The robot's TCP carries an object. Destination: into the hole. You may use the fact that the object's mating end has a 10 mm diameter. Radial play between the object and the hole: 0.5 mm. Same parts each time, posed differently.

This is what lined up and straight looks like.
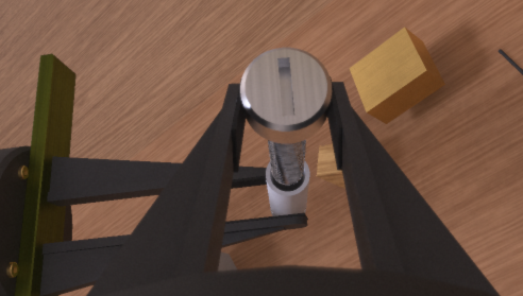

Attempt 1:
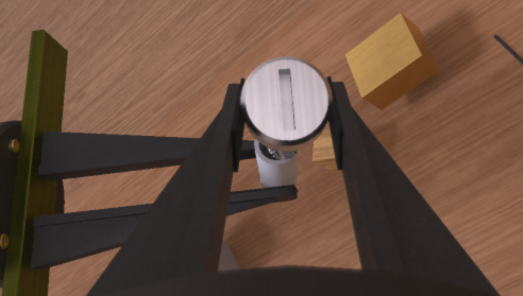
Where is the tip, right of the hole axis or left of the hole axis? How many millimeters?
right, 2.1 mm
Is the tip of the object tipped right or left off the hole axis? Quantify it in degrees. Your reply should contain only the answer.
left, 1°
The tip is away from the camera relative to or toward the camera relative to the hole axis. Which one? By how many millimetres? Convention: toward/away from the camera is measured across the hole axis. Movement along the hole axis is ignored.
toward, 0.8 mm
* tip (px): (283, 144)
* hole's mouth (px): (276, 143)
